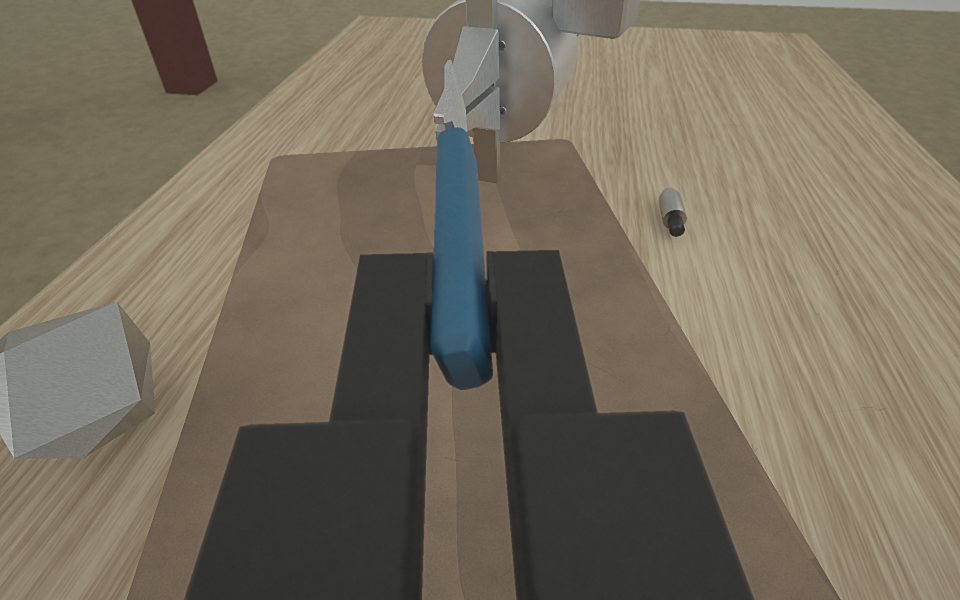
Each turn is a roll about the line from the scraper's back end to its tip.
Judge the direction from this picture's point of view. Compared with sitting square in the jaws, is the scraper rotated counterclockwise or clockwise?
counterclockwise
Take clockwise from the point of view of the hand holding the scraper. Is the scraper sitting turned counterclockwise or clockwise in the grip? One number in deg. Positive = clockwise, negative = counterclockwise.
-16
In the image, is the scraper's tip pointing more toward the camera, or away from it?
away
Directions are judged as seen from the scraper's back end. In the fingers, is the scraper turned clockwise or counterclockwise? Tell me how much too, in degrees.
counterclockwise, 16°
